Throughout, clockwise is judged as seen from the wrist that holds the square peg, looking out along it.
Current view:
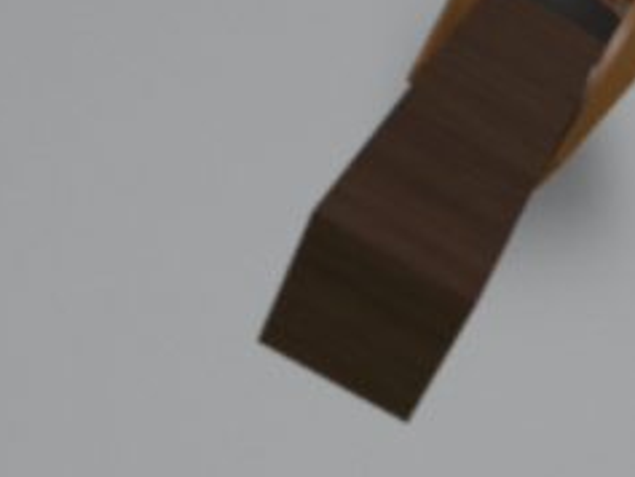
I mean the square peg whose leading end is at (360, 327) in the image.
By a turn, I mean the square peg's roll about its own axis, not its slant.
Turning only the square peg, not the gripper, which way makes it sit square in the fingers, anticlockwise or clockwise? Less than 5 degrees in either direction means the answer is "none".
anticlockwise
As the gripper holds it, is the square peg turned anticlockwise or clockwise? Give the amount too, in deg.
clockwise, 12 degrees
